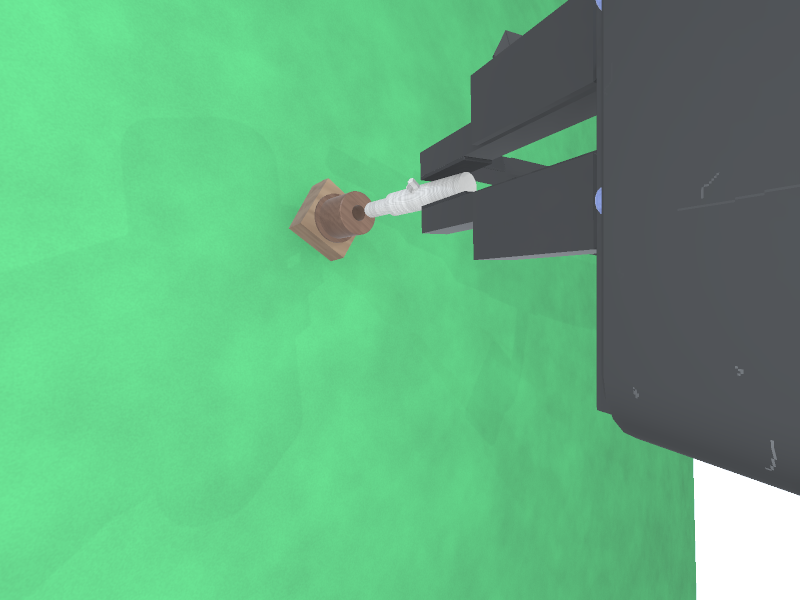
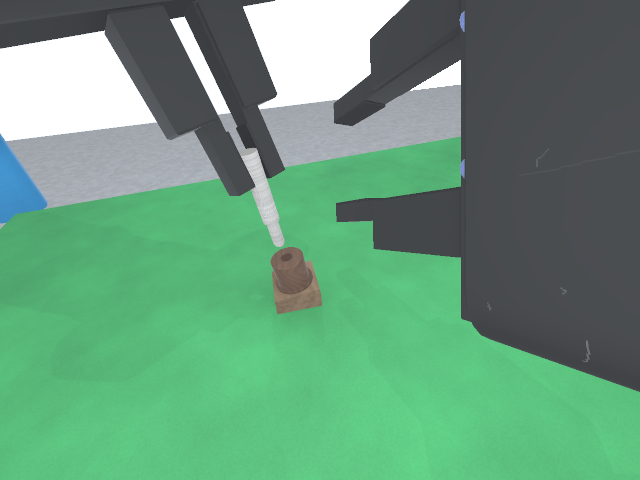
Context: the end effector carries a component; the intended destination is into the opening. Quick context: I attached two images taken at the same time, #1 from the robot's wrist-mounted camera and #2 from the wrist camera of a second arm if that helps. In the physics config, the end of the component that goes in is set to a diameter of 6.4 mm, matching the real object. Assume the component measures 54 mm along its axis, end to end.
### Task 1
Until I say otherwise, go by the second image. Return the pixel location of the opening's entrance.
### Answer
(286, 257)

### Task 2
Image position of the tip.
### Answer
(280, 244)

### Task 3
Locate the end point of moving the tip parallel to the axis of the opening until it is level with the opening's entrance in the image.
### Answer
(284, 257)

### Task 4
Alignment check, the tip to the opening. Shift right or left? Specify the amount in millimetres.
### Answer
1.1 mm right

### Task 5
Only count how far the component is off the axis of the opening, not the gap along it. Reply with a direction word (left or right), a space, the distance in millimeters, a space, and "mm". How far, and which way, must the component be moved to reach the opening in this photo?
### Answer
right 1.1 mm

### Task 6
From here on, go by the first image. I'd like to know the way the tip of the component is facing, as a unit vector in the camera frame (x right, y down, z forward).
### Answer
[-0.65, -0.02, 0.76]

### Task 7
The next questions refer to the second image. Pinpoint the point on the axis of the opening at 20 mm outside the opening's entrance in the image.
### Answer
(277, 229)

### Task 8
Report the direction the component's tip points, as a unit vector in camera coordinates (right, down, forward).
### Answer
[0.18, 0.78, 0.60]

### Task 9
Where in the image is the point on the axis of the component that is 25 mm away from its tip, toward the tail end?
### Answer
(266, 206)

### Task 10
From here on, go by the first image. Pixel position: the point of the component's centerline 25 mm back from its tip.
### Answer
(407, 200)

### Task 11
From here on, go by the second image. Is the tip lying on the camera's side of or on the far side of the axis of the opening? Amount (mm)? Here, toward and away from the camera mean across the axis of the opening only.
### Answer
1.0 mm to the far side

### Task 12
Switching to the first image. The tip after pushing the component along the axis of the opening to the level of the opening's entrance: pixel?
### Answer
(356, 213)

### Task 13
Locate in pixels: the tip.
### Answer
(368, 210)

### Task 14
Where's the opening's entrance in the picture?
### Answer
(358, 212)

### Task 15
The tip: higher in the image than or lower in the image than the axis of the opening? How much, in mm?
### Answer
0.1 mm lower

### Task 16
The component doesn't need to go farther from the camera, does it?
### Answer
Yes, it does.
